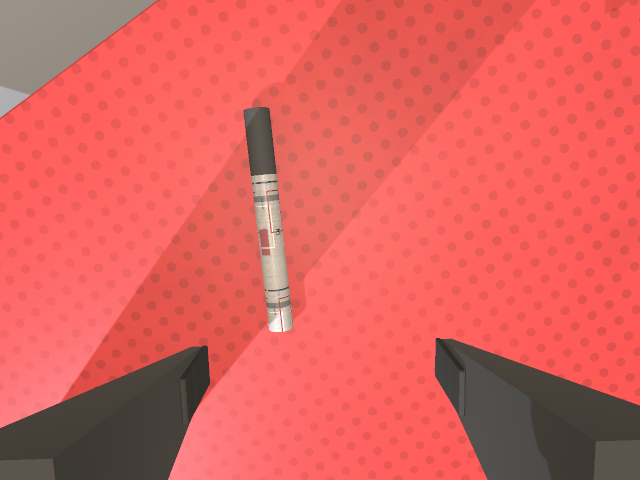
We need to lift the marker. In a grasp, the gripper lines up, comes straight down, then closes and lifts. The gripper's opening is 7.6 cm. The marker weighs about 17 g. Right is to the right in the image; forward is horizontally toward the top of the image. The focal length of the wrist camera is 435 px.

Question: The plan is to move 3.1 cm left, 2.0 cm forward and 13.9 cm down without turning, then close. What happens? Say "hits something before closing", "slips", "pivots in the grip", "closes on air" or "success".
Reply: success
